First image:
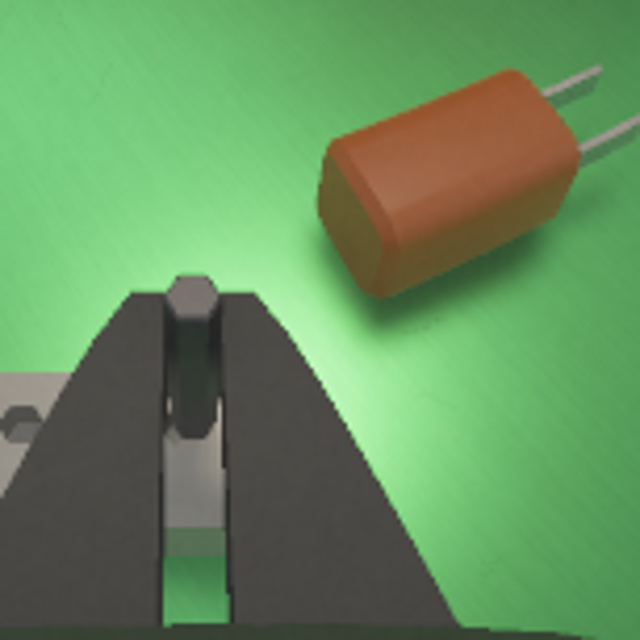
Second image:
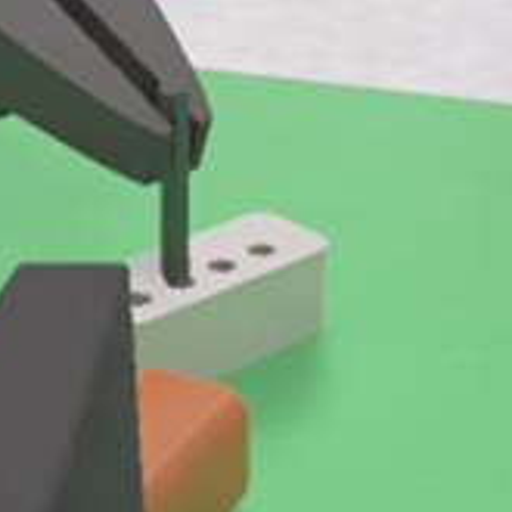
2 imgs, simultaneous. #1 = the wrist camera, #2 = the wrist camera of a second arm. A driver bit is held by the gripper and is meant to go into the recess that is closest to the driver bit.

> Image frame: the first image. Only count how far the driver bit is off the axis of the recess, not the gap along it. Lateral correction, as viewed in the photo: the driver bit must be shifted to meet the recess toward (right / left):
Left

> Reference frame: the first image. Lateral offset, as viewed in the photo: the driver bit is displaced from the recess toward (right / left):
Right

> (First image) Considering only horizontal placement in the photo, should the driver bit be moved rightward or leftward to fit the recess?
It should be moved leftward.
